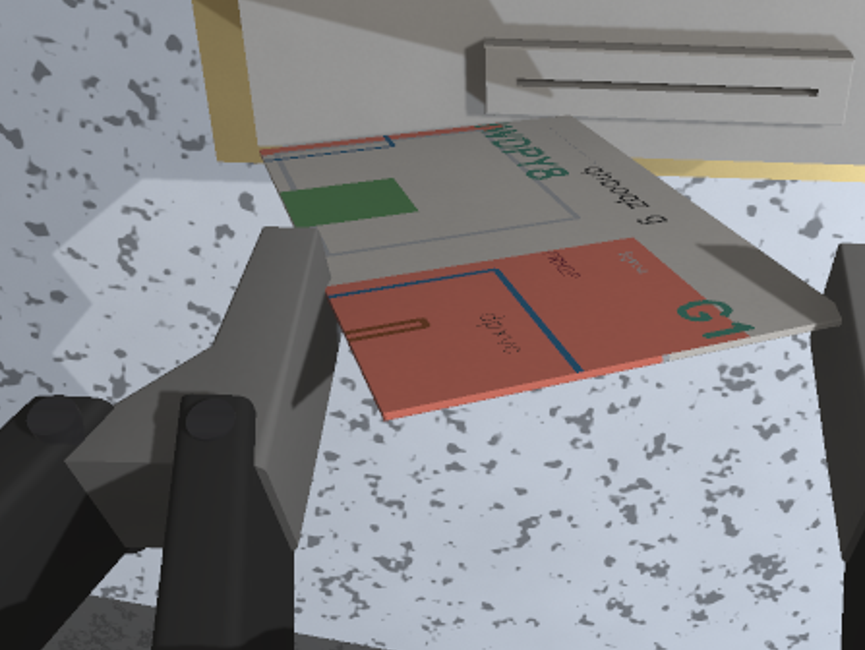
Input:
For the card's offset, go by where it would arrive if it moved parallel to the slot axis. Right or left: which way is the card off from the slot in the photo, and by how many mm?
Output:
Left, 42 mm

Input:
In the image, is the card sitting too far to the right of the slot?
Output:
No

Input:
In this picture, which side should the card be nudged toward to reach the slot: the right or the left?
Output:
It should be nudged toward the right.

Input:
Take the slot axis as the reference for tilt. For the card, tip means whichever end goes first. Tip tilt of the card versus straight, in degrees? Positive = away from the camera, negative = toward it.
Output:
+9°

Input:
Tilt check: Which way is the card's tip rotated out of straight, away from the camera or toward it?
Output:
The tip is rotated 9° away from the camera.

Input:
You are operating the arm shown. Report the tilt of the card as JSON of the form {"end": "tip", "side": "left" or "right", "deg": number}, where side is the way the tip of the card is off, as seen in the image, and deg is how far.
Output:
{"end": "tip", "side": "left", "deg": 22}

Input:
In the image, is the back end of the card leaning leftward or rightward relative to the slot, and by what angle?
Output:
Rightward, 22°

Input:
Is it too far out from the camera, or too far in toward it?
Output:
Too far out from the camera, 8 mm.
